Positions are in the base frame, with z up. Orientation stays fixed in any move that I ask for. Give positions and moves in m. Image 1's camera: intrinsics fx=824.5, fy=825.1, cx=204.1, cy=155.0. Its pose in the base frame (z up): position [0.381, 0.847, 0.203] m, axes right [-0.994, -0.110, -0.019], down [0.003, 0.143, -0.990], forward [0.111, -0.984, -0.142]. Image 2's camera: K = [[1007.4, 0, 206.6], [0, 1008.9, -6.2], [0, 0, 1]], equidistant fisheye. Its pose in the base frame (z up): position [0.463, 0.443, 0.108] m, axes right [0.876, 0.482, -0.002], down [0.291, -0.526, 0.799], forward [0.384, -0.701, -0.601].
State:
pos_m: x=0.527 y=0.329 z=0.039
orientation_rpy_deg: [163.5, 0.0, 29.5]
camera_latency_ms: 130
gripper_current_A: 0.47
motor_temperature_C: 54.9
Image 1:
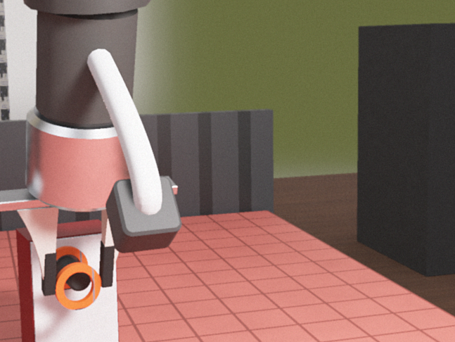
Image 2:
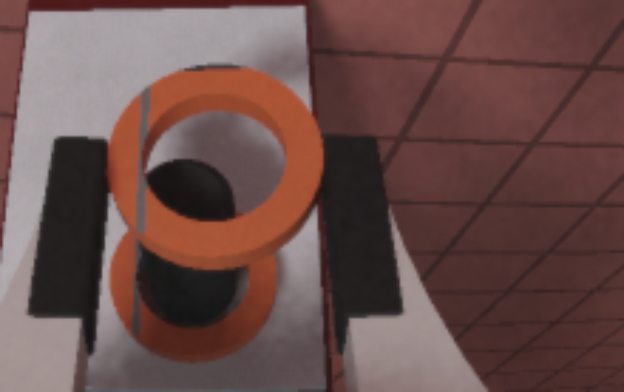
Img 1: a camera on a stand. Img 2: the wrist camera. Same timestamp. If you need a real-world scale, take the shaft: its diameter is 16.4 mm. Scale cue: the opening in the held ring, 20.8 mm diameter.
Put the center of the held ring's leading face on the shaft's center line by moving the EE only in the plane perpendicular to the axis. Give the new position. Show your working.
Now at x=0.527 y=0.329 z=0.039
Move by x=-0.005 y=-0.003 z=0.000
x: 0.527 - 0.005 = 0.522
y: 0.329 - 0.003 = 0.326
z: 0.039 + 0.000 = 0.039
Answer: x=0.522 y=0.326 z=0.039
